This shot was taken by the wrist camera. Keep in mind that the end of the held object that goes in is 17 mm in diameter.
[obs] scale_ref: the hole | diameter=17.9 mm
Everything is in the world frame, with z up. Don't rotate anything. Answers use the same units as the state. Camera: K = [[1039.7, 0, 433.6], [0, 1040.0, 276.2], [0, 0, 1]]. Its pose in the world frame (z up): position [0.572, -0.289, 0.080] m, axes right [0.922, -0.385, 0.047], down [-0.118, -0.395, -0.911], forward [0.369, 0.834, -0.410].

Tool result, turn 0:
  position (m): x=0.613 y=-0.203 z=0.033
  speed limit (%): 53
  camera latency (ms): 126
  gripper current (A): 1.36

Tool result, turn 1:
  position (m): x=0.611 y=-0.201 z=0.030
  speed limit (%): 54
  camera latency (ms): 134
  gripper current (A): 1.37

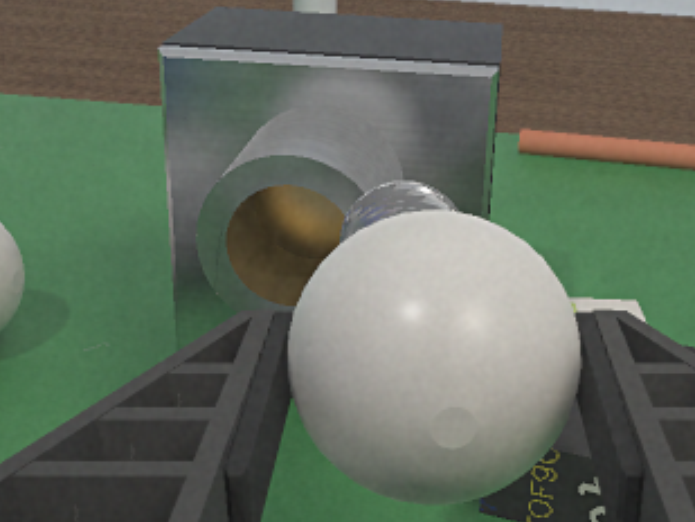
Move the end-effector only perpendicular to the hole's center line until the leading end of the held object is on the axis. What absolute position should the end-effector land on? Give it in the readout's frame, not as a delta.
x=0.597 y=-0.194 z=0.026
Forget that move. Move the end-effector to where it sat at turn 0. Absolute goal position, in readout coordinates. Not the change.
x=0.613 y=-0.203 z=0.033
